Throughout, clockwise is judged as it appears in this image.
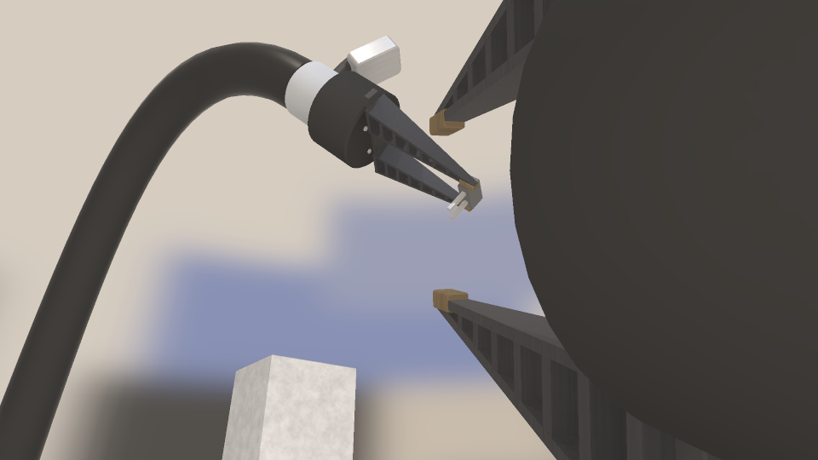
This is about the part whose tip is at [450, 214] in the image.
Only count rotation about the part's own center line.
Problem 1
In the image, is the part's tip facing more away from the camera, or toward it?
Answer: toward
